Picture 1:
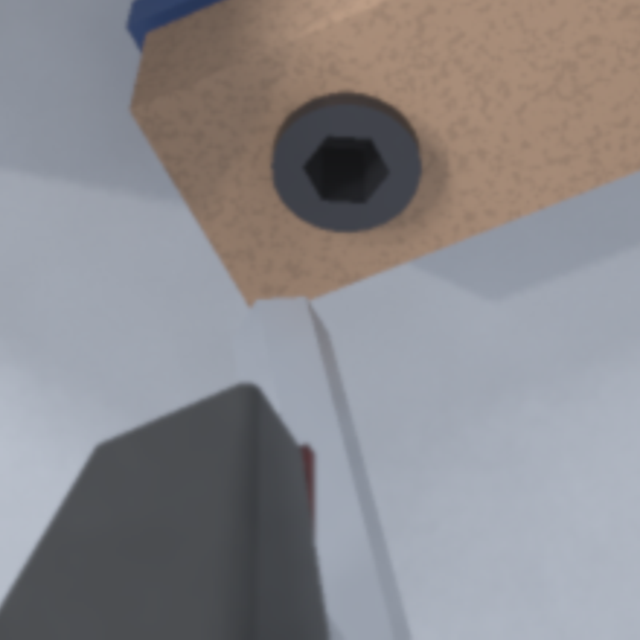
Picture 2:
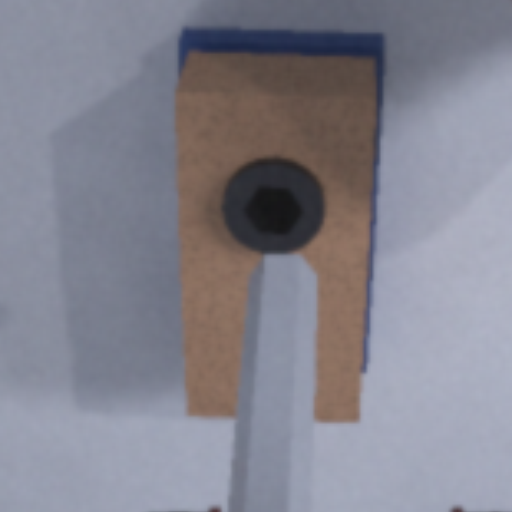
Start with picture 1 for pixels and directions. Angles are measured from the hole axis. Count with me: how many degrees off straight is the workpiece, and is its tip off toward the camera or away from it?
5 degrees, away from the camera.
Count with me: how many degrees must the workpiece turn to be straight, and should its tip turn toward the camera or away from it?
5 degrees, toward the camera.
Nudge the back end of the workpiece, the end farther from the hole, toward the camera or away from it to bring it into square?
Away from it
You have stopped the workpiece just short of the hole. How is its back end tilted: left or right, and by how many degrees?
Right, 9°
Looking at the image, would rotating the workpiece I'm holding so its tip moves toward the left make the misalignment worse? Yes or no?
Yes
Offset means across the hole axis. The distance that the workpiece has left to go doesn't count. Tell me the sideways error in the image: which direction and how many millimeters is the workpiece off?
Left, 5.9 mm
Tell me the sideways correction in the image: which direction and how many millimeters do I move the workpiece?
Right, 5.9 mm
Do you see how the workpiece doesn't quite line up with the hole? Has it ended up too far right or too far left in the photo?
It's ended up too far left.
